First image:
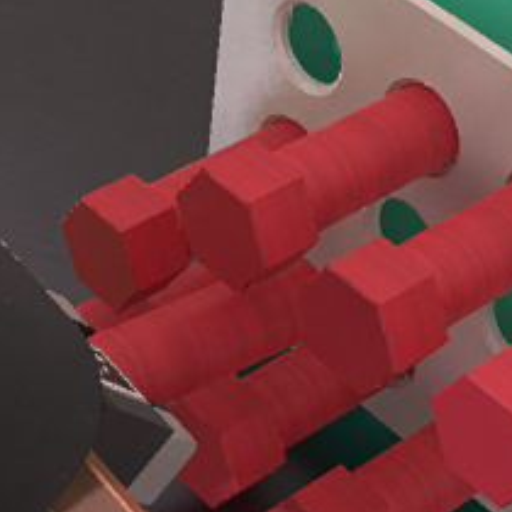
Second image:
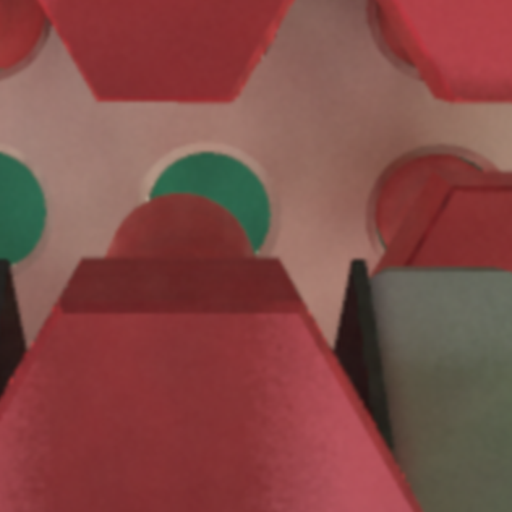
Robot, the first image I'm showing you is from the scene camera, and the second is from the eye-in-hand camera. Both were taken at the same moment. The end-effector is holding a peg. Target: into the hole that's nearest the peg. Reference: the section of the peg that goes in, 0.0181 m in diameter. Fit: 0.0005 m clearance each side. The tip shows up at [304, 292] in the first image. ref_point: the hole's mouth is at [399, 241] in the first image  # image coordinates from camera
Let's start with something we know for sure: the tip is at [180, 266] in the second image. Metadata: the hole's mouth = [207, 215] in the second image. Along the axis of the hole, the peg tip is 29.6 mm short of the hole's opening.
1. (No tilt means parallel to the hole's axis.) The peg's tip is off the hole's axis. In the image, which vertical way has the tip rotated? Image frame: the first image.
Down

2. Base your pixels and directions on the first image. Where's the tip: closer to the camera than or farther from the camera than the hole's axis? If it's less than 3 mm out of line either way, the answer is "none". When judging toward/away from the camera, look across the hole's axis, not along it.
none

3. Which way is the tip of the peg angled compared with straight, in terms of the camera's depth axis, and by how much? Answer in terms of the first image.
Toward the camera, 4°

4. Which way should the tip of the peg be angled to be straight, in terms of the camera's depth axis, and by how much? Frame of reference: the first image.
Away from the camera, 4°
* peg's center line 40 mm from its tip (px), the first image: [143, 363]
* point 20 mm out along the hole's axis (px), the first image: [333, 278]
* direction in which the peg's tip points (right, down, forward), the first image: [0.80, -0.34, 0.49]
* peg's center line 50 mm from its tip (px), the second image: [180, 388]
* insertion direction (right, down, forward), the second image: [0.10, -0.03, 0.99]
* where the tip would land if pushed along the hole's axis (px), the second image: [200, 227]
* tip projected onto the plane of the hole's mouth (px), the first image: [403, 237]
